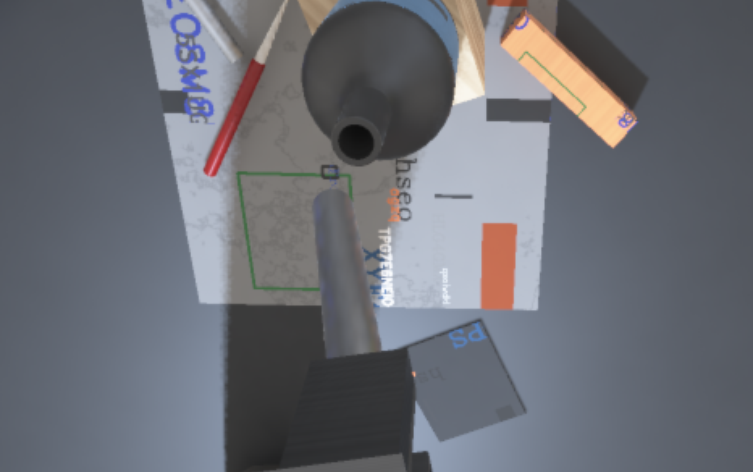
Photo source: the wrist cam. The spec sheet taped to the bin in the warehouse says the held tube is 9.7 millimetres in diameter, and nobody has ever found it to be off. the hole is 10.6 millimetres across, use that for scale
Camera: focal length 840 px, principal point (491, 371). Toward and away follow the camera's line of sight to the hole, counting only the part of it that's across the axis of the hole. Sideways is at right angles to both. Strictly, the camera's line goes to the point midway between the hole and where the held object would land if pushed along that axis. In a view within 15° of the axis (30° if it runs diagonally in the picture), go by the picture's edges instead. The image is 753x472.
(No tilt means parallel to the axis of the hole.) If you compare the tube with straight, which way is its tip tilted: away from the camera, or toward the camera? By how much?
Away from the camera, 5 degrees
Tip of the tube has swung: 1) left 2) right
1
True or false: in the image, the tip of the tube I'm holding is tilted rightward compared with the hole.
False
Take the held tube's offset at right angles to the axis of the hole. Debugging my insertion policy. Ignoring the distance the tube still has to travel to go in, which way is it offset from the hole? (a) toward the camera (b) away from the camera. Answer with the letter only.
a
